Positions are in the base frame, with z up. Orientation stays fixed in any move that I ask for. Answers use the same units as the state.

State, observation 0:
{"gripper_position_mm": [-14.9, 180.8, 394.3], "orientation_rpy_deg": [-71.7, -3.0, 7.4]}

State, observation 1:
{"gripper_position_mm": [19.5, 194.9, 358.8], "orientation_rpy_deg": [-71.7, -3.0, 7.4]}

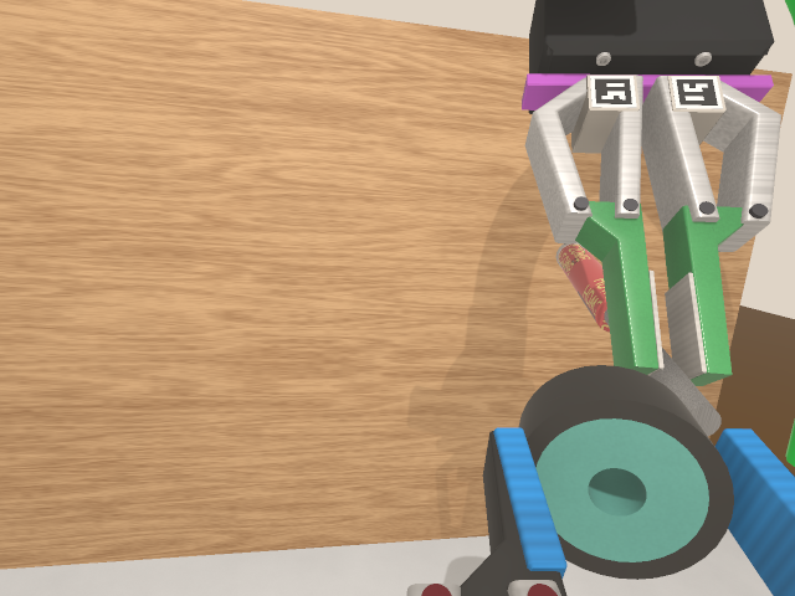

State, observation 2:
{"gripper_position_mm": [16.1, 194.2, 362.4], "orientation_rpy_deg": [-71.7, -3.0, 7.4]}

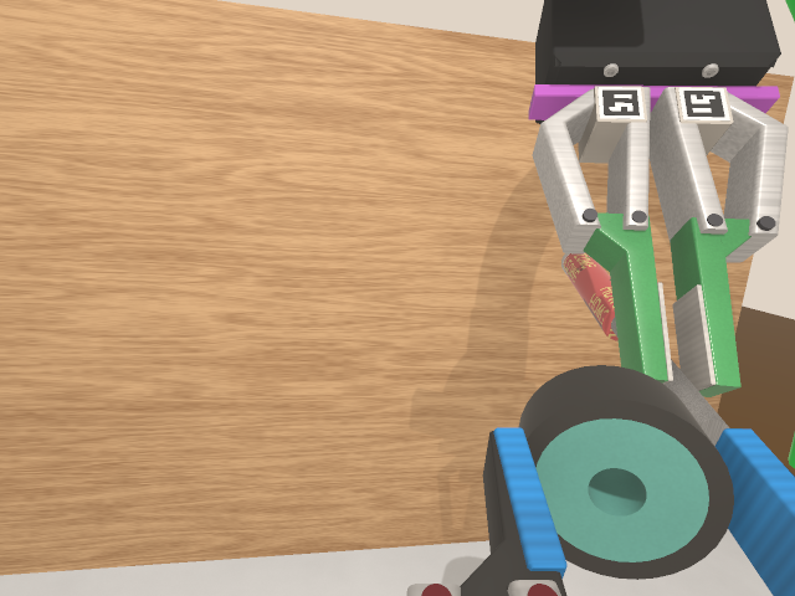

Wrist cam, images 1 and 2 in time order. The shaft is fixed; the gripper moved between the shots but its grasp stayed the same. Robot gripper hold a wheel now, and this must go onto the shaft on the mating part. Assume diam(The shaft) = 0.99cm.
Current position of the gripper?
[16.1, 194.2, 362.4]
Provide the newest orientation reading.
[-71.7, -3.0, 7.4]
